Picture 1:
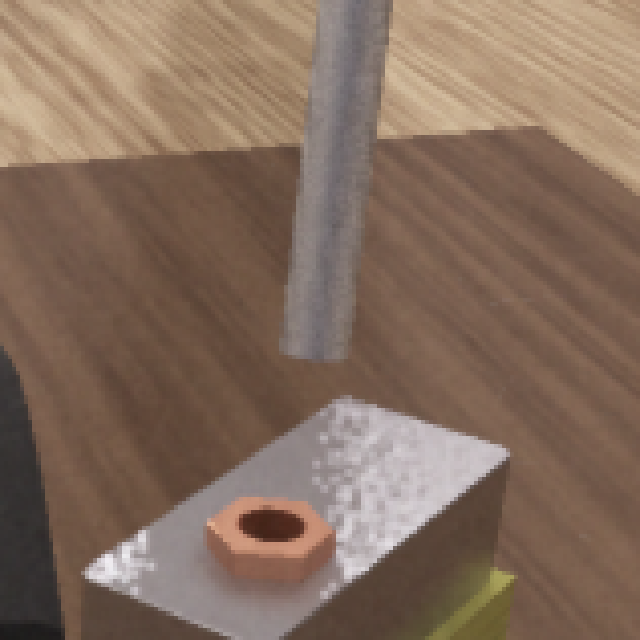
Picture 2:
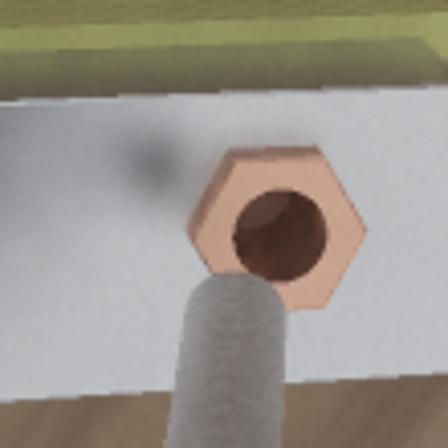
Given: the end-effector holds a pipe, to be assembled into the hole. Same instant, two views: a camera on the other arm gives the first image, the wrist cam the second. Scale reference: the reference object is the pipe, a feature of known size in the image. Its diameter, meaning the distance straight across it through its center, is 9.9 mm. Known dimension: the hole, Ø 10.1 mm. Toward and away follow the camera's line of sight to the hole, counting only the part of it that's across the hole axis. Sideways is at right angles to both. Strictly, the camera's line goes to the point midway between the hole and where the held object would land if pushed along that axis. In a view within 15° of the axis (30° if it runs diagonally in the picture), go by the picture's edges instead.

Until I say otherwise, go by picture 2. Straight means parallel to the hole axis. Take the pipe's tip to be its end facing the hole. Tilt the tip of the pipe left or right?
Left
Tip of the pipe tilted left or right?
Right
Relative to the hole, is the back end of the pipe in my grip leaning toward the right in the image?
No
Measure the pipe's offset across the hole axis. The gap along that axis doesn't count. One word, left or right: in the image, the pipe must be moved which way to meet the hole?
right
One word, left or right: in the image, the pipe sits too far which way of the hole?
left
